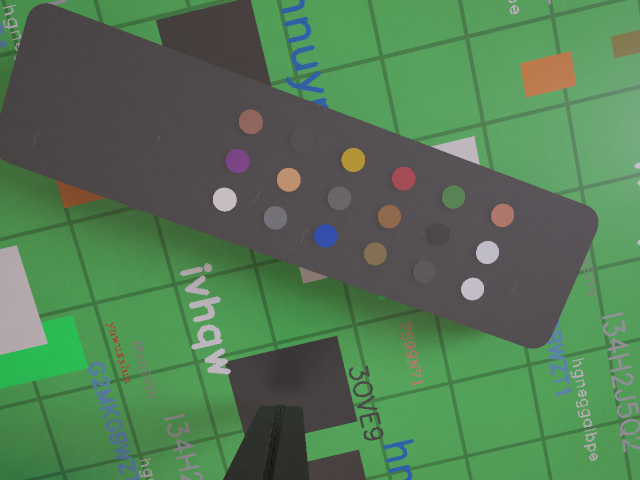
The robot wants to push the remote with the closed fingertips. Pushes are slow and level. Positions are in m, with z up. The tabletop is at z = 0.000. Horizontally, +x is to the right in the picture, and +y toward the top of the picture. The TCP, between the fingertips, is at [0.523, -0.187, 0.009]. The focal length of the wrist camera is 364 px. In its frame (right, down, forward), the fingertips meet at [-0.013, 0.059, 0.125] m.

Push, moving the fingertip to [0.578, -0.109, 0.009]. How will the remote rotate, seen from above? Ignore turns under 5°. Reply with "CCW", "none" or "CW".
CCW
